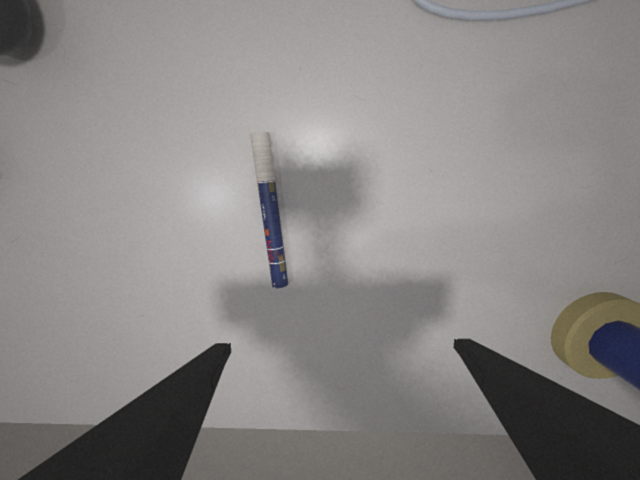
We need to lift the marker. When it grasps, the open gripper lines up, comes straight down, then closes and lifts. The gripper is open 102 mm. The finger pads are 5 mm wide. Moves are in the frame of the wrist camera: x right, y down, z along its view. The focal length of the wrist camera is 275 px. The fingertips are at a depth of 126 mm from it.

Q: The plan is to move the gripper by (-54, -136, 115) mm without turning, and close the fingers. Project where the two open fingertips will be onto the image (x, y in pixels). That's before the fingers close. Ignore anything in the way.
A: (212, 140) and (328, 138)

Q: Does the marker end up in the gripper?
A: Yes
